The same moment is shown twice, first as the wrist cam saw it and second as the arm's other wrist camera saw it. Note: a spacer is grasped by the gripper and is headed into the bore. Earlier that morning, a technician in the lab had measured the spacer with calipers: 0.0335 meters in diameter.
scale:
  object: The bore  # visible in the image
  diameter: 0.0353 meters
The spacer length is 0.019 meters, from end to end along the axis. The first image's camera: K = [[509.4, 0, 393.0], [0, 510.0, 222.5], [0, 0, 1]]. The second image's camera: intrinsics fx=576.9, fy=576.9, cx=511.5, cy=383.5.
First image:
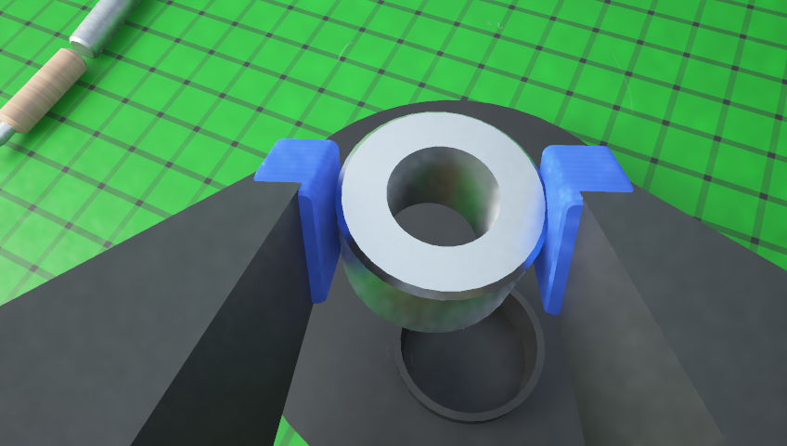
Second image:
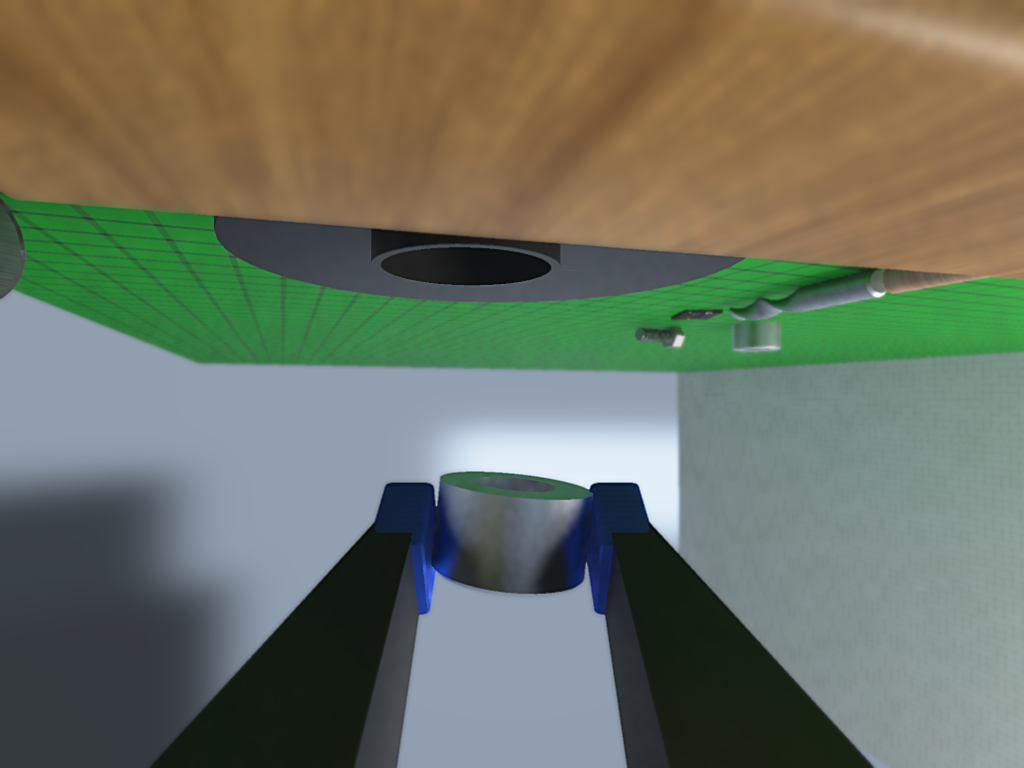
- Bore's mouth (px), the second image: [467, 269]
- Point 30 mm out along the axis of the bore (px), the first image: [478, 306]
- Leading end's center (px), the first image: [430, 244]
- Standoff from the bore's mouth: 45.7 mm
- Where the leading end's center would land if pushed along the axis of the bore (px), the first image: [429, 314]
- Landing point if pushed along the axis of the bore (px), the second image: [516, 275]
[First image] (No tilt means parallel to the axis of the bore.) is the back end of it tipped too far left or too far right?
right
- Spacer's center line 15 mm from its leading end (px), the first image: [440, 206]
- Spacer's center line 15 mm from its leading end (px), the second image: [509, 552]
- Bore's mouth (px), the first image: [468, 341]
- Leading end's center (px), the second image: [516, 483]
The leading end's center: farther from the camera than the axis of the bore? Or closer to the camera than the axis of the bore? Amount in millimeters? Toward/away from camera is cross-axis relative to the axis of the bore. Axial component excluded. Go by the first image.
Farther, 5.3 mm
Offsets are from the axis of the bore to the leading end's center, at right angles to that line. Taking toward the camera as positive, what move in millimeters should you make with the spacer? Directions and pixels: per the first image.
5.3 mm
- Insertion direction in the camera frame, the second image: [0.00, -1.00, 0.02]
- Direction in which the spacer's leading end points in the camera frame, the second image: [0.10, -0.99, 0.02]
